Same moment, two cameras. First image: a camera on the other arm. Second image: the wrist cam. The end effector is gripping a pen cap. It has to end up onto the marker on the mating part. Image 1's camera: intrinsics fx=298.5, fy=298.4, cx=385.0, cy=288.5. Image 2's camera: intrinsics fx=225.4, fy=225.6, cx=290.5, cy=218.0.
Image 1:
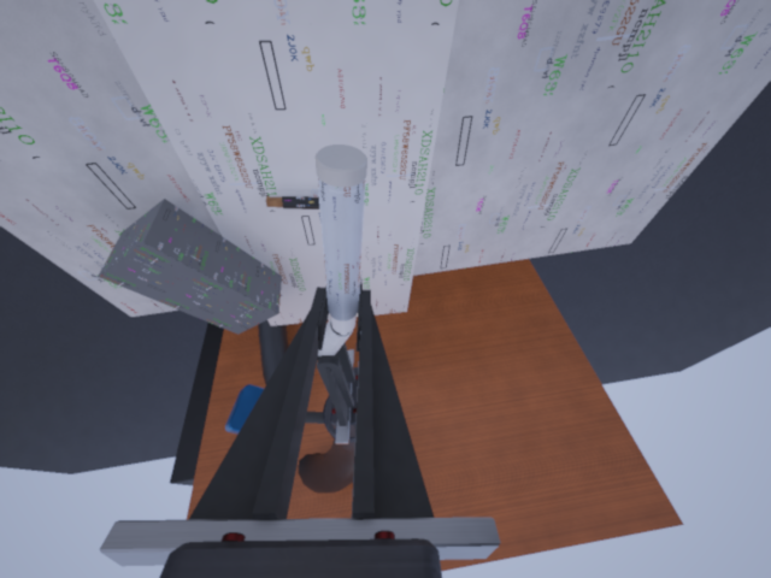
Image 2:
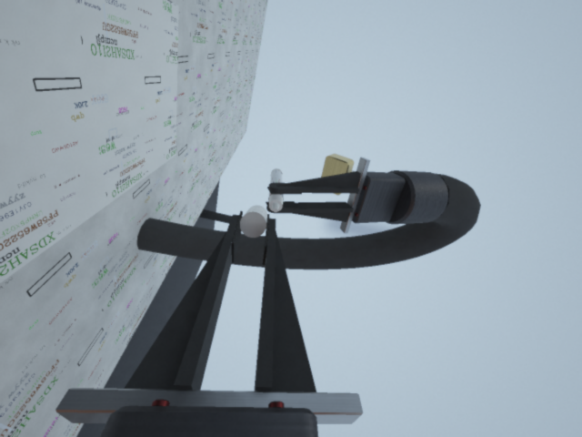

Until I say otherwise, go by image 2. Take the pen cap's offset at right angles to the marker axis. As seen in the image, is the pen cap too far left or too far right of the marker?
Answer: Too far left
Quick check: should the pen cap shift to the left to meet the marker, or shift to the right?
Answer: It should shift to the right.
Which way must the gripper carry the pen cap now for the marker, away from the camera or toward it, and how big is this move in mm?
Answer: Away from the camera, 2.9 mm.
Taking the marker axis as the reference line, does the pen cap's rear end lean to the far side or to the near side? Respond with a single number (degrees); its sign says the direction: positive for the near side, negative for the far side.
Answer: 20
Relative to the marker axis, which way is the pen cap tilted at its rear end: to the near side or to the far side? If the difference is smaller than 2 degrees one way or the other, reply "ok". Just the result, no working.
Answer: Near side
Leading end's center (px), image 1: (341, 325)
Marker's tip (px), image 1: (343, 332)
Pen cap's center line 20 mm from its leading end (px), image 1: (332, 338)
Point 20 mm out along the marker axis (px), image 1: (343, 347)
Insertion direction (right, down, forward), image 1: [0.10, -0.61, -0.78]
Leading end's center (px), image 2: (257, 215)
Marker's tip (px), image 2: (275, 210)
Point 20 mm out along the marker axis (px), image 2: (275, 220)
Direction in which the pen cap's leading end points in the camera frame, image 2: [-0.09, -0.16, 0.98]
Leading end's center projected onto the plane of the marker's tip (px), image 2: (258, 205)
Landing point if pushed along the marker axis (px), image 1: (340, 309)
